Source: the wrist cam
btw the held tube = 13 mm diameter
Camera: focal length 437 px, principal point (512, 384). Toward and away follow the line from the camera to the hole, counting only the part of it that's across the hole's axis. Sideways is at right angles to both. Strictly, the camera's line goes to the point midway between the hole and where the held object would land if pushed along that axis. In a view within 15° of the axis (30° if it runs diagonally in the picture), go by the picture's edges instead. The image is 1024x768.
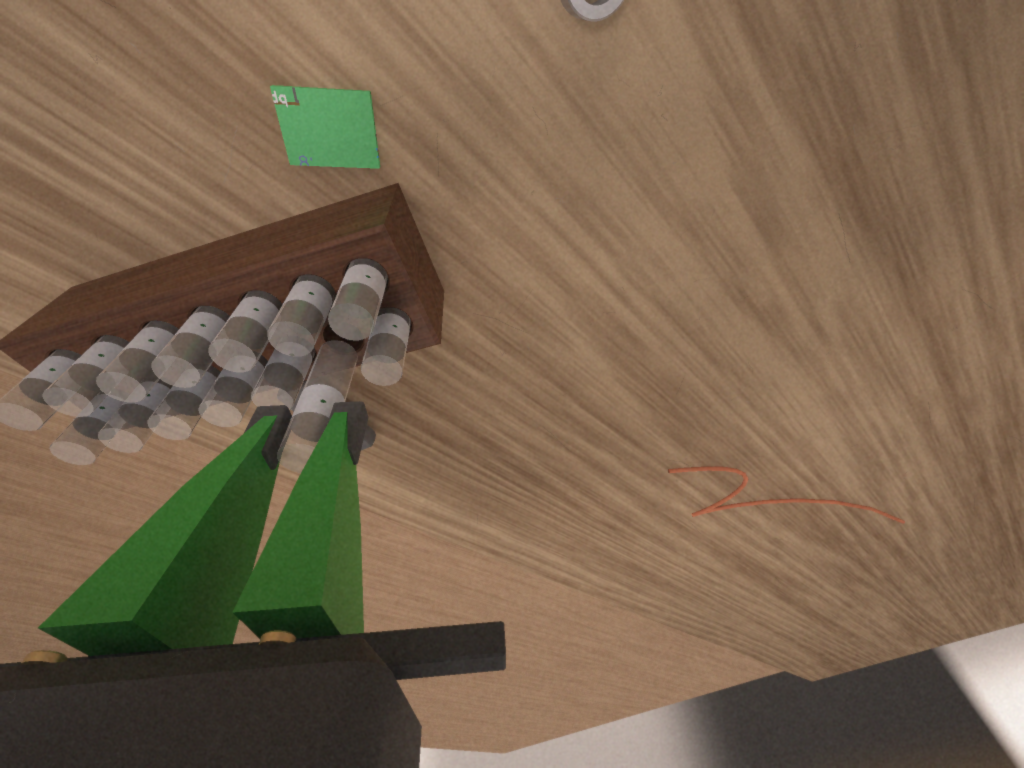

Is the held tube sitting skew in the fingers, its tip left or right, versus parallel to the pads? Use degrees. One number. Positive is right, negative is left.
0
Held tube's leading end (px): (339, 353)
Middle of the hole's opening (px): (342, 338)
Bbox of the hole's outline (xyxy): [322, 322, 362, 353]
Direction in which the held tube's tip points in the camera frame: [-0.08, -0.66, 0.74]
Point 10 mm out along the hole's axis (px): (337, 355)
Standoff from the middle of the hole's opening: 8.9 mm
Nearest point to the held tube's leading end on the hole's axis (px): (337, 353)
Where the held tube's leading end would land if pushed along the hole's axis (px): (344, 339)
